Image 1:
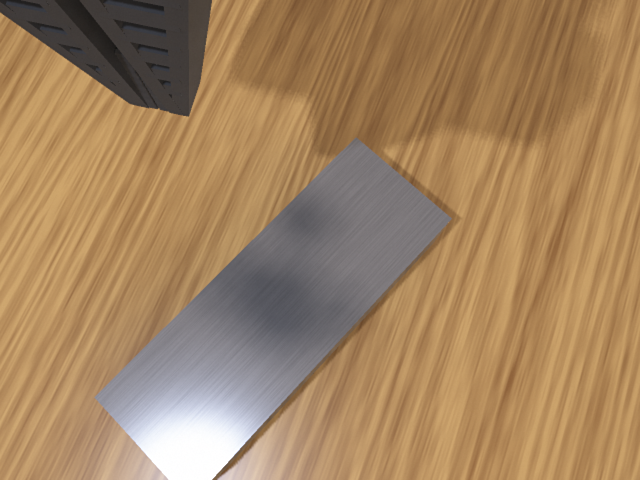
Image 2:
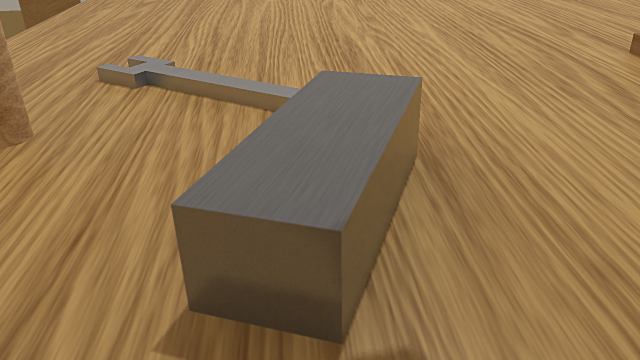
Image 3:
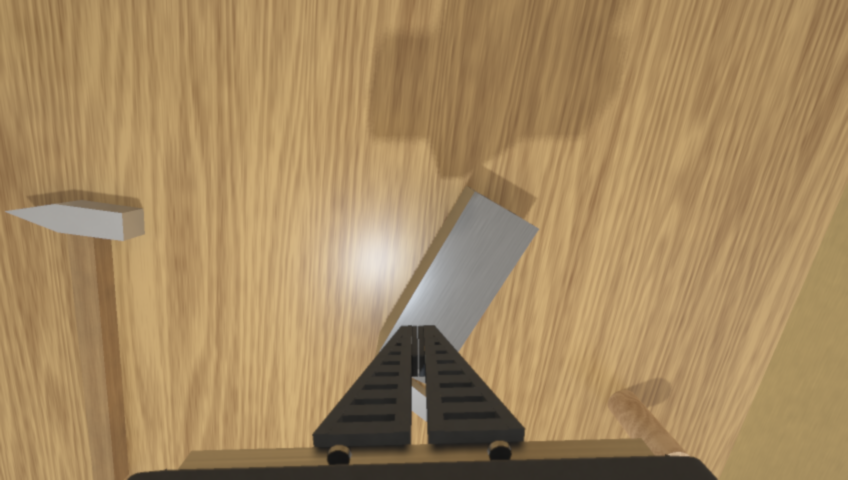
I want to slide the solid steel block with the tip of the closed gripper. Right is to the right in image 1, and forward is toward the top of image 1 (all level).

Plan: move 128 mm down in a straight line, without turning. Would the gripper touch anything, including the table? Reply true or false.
true
